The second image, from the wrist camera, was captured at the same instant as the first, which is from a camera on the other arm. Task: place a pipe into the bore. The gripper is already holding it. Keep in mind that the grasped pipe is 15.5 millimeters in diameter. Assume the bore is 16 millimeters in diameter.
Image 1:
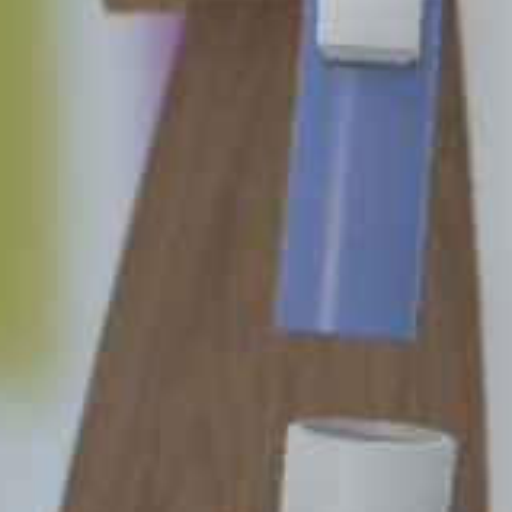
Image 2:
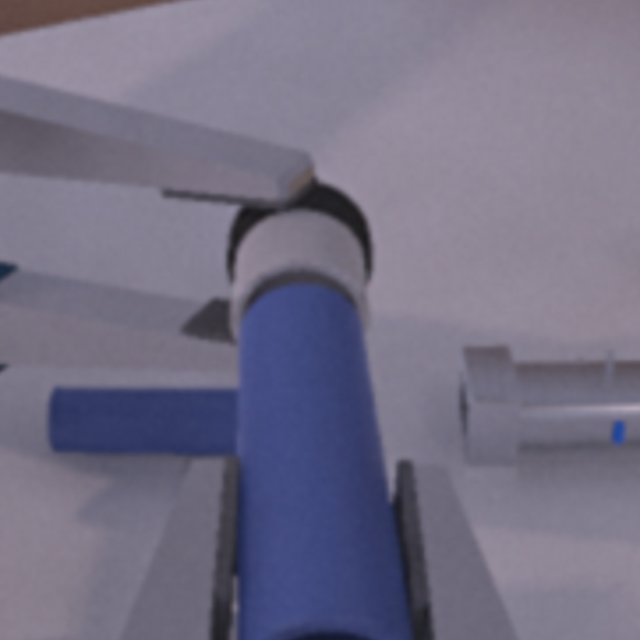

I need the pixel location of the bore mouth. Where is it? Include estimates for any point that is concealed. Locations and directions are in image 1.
(372, 431)

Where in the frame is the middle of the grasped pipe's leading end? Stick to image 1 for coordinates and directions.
(343, 334)

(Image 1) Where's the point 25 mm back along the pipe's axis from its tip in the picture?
(363, 111)

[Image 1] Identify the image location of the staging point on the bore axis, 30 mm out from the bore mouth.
(395, 160)

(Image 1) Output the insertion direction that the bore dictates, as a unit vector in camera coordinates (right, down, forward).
[-0.09, 1.00, 0.00]

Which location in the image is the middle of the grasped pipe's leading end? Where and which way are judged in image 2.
(301, 338)

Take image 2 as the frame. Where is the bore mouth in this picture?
(300, 321)

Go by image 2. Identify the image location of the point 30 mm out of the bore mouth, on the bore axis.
(300, 463)

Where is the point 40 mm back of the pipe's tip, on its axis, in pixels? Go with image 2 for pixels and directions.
(318, 565)

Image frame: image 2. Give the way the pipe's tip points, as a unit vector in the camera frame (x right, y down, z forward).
[0.01, -0.43, 0.90]

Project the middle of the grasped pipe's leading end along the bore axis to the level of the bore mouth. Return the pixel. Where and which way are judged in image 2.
(301, 295)

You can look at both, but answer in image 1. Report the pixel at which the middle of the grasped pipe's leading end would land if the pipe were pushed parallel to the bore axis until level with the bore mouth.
(335, 427)

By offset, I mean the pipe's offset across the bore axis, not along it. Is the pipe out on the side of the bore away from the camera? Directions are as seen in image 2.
No

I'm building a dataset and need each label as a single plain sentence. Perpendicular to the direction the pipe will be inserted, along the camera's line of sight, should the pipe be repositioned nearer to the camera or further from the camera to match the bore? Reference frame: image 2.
It should be repositioned further from the camera.

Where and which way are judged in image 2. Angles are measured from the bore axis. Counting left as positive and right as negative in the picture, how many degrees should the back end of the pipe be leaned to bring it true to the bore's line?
2°

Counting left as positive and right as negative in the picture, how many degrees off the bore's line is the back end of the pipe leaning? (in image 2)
-2°

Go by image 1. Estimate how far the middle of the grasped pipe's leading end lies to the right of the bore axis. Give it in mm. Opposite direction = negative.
-4.1

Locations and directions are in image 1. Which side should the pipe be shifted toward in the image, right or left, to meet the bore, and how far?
Right, 4.1 mm
